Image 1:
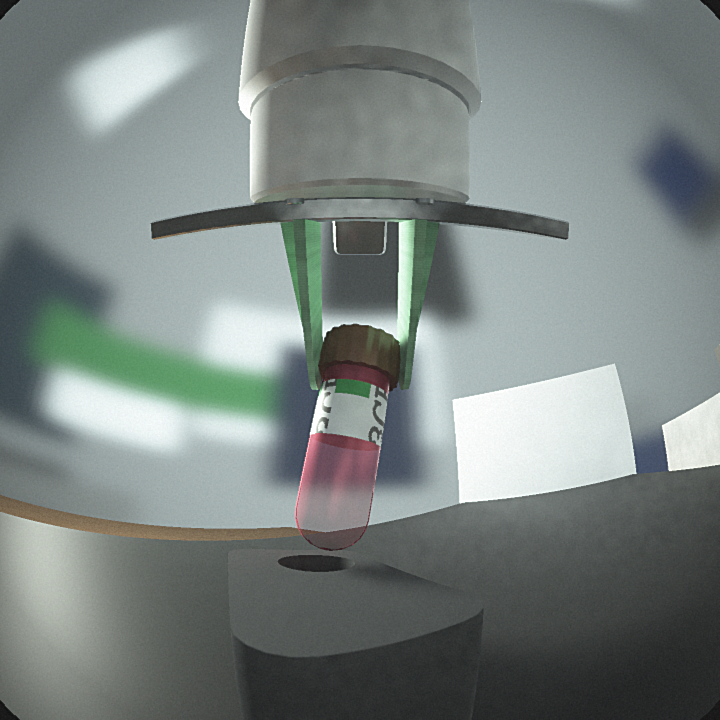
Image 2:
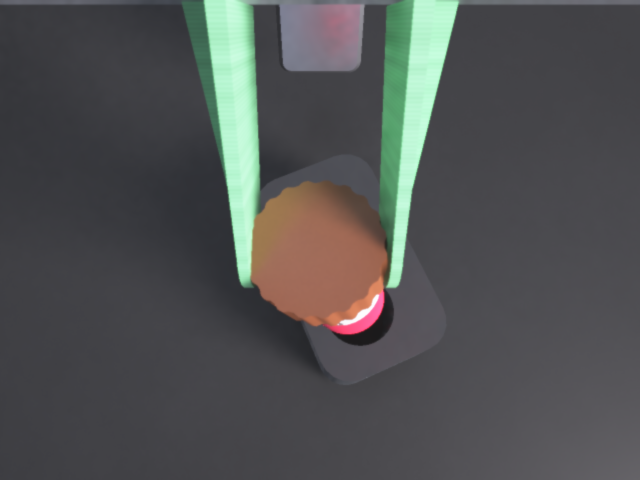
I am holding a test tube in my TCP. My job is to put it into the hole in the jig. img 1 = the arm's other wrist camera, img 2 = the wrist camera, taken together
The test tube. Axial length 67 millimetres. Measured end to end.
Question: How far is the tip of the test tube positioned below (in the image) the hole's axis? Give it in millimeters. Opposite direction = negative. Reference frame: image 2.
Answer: -2
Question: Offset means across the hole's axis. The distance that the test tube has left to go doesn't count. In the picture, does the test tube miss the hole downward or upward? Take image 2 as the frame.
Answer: It misses upward in the picture.
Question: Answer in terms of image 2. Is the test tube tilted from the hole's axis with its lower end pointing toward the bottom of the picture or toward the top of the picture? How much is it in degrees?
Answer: Up, 2°
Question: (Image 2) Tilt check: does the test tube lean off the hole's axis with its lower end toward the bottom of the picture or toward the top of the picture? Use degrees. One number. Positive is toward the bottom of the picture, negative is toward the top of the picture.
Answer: -2
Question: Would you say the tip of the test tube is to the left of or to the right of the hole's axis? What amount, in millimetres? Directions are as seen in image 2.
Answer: Left, 3 mm
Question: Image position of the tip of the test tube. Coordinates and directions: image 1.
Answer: [325, 549]
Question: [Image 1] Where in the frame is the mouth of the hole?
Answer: [316, 562]
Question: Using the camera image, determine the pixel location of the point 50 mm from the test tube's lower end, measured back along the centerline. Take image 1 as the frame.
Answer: [354, 391]
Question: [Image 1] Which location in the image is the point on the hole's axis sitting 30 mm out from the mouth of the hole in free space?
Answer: [317, 466]
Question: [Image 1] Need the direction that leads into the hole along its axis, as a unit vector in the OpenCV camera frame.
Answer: [0.00, 0.91, -0.41]
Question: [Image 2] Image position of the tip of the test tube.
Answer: [350, 302]
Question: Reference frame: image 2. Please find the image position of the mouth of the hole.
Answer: [359, 310]
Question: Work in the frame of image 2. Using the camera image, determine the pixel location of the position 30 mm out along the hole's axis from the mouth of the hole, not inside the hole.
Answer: [367, 290]
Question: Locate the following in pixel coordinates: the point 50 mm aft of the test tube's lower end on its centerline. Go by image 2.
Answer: [328, 267]
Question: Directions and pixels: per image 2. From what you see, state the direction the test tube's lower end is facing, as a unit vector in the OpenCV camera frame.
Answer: [0.16, 0.28, 0.95]
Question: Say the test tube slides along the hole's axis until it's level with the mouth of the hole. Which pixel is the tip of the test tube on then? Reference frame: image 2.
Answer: [349, 305]
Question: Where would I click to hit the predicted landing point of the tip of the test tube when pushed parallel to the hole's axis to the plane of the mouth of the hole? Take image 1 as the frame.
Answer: [325, 564]
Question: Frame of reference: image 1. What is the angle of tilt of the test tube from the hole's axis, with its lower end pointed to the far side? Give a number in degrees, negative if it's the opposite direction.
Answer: -1
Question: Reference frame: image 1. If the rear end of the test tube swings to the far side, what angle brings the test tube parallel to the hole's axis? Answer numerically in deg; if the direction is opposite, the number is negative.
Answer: -1
